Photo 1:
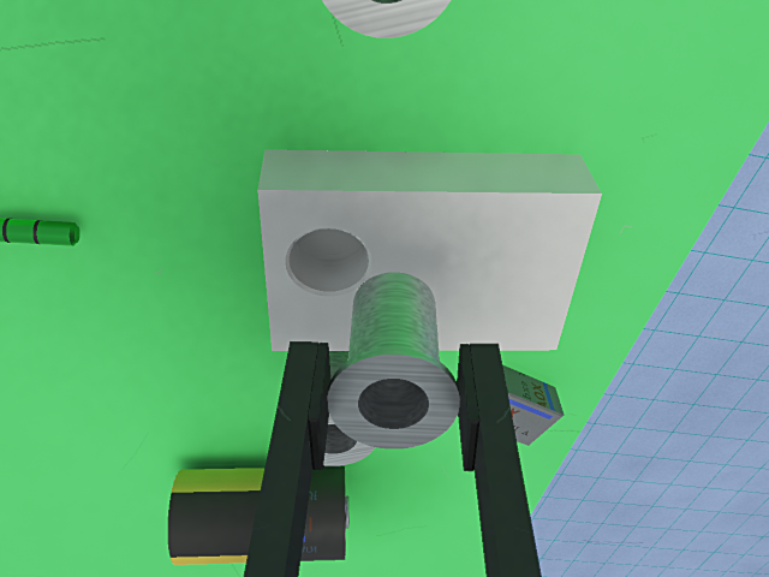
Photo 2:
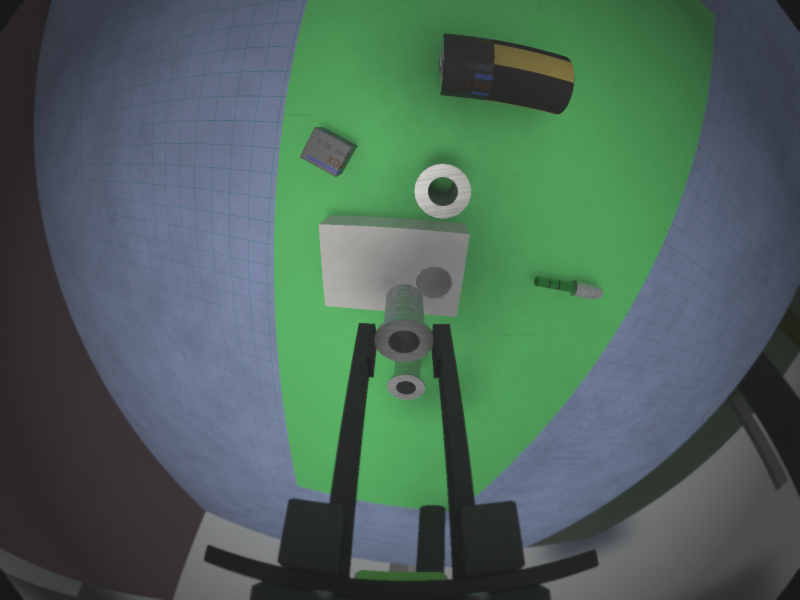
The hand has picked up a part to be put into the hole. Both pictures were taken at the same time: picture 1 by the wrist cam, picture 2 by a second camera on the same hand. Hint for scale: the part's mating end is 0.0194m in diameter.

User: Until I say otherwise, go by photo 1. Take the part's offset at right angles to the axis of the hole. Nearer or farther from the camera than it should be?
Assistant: nearer

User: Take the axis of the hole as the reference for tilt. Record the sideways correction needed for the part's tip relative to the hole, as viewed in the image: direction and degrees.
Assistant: Left, 3.7°

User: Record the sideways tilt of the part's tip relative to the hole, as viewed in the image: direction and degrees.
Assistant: Right, 3.7°

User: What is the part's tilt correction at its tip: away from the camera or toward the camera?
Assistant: The tip needs 4.4° toward the camera.

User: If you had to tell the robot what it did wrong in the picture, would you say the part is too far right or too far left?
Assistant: I'd say it's too far right.

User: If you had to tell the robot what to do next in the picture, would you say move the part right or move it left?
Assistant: I'd say move it left.

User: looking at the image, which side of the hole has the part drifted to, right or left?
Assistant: right
